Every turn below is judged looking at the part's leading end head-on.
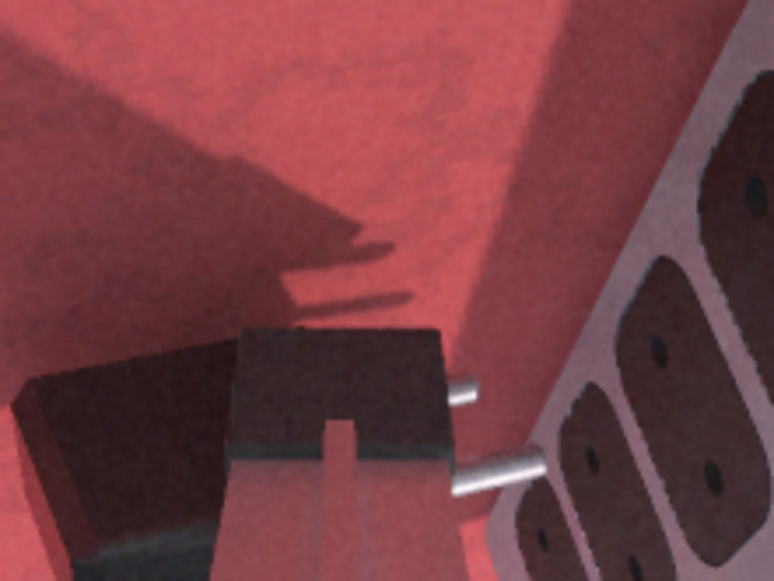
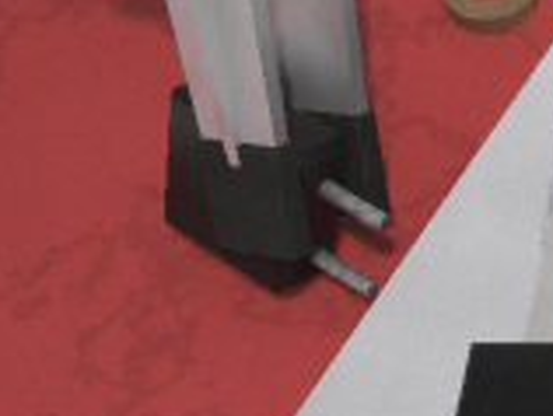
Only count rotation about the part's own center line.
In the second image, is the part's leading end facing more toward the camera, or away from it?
Toward
